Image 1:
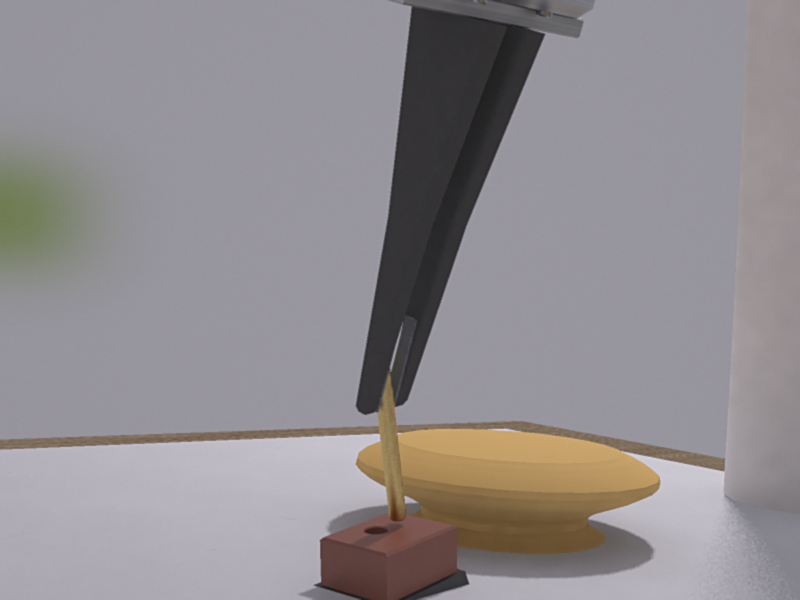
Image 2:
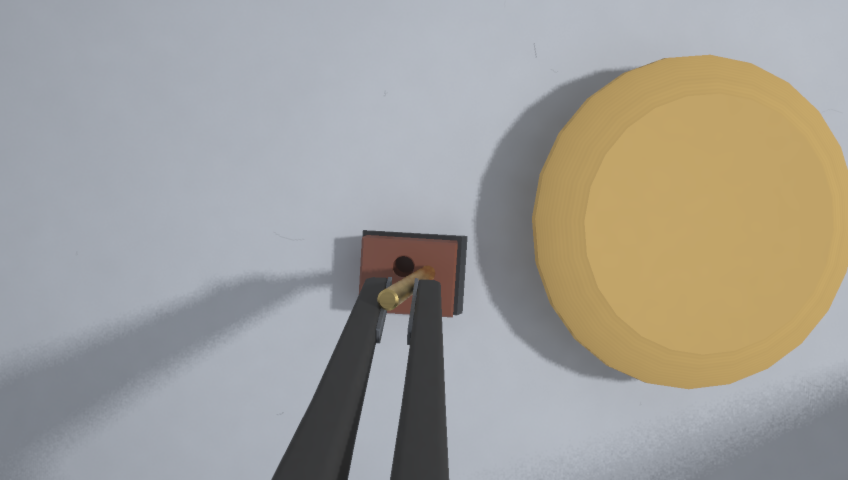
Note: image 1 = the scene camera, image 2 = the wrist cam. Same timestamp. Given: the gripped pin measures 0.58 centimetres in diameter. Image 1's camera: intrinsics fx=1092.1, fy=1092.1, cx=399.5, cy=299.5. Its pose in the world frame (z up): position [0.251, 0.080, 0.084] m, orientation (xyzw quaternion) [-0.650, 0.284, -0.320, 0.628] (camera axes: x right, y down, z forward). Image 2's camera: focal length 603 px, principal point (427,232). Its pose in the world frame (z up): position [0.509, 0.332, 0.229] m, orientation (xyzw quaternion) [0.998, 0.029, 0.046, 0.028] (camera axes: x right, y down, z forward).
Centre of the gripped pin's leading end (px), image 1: (398,518)
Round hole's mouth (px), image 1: (376,530)
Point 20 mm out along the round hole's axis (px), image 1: (374,469)
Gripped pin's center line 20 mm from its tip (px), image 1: (391,461)
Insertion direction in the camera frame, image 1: [0.02, 0.99, 0.10]
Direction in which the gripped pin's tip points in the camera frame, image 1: [0.10, 0.97, 0.21]
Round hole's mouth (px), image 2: (403,266)
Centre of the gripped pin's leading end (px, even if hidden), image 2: (427,273)
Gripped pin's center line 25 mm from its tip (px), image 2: (414,282)
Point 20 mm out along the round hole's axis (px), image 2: (398,273)
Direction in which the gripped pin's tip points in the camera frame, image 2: [0.17, -0.05, 0.98]
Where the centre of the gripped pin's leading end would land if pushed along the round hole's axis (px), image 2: (428,272)
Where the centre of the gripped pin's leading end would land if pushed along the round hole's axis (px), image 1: (398,523)

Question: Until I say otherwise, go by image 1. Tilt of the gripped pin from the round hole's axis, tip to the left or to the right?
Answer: Right

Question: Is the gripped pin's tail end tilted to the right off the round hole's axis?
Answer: No

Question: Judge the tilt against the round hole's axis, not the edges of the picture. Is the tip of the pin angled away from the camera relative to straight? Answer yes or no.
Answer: yes

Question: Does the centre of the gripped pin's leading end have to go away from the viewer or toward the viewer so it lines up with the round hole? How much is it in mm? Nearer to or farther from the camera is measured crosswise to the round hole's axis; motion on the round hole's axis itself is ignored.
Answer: 6.0 mm toward

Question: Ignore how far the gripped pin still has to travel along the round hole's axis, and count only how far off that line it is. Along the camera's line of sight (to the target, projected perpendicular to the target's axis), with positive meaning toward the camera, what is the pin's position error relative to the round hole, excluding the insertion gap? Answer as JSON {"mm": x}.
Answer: {"mm": -6.0}

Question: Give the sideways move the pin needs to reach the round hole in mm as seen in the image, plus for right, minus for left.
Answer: -7.2 mm

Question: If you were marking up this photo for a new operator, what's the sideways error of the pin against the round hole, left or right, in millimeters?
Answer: Right, 7.2 mm
